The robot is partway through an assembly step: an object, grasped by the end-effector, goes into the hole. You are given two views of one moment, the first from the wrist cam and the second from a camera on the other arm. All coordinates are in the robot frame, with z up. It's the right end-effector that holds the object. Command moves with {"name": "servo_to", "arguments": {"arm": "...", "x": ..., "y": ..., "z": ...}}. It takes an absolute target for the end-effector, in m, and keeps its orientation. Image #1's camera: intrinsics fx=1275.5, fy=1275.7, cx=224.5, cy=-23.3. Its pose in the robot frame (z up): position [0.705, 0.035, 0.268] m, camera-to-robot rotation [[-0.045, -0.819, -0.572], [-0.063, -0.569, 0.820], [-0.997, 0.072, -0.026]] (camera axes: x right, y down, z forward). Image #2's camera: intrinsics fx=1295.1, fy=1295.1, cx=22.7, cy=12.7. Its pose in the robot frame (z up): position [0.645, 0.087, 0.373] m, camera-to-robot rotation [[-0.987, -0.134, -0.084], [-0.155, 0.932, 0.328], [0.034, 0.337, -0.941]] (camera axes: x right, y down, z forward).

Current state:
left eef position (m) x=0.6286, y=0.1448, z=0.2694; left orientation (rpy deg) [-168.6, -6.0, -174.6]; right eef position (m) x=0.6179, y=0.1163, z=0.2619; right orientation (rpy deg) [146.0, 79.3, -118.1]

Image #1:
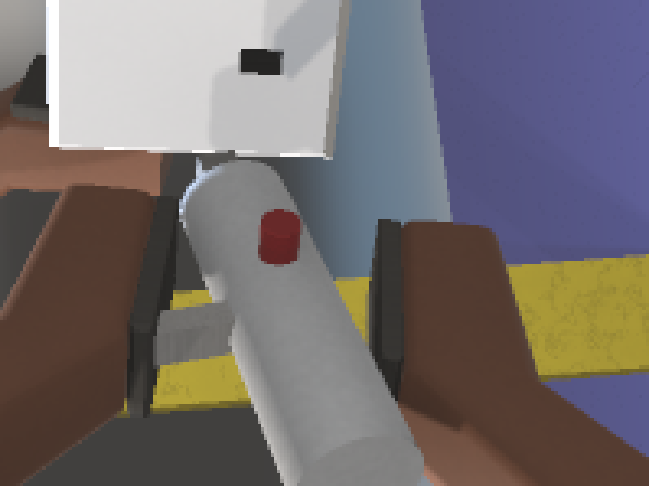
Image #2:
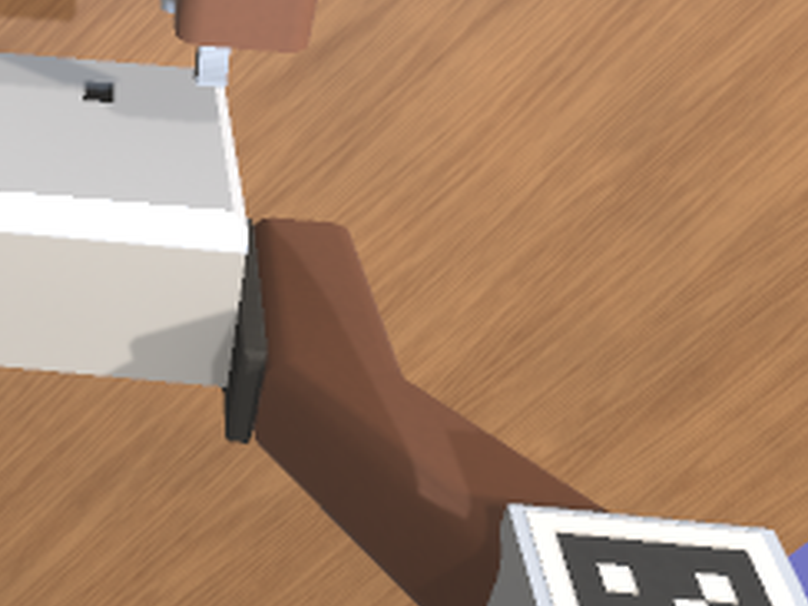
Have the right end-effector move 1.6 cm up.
{"name": "servo_to", "arguments": {"arm": "right", "x": 0.6179, "y": 0.1163, "z": 0.2779}}
